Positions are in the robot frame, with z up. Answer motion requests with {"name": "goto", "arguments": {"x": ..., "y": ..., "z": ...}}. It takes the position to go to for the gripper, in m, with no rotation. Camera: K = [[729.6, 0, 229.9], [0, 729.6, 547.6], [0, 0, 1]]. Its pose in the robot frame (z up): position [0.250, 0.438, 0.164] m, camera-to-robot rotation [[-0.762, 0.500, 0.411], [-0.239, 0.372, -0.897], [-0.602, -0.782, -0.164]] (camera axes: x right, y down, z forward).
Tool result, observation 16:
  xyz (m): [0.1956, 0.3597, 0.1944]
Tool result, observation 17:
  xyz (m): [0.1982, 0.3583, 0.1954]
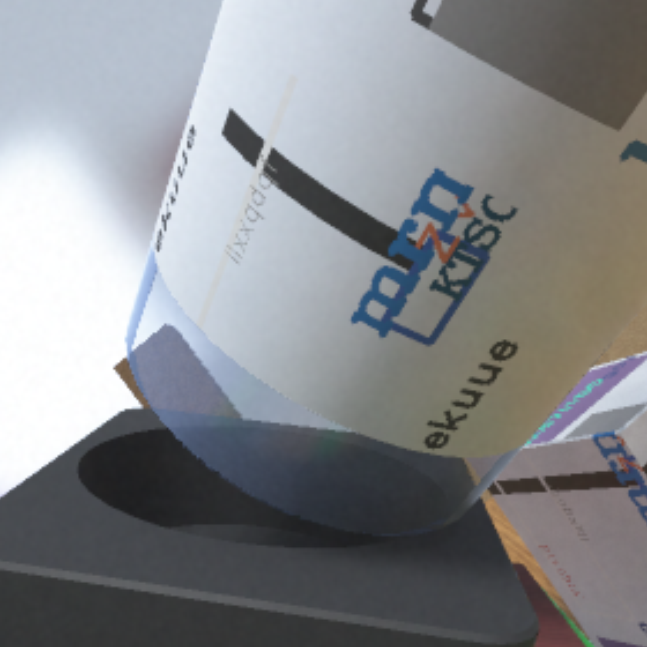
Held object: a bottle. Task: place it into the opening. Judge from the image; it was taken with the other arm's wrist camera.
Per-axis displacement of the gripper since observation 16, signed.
[0.0026, -0.0014, 0.0010]
